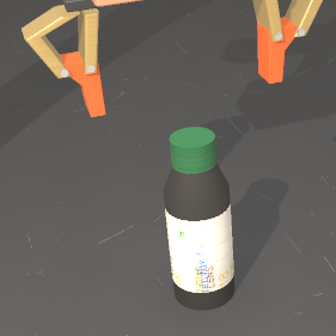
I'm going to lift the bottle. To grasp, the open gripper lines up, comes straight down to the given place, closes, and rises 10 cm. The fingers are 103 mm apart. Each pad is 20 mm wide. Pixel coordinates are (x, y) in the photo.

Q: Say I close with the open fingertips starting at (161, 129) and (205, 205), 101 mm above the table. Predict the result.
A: It's held firmly, and lifts cleanly.
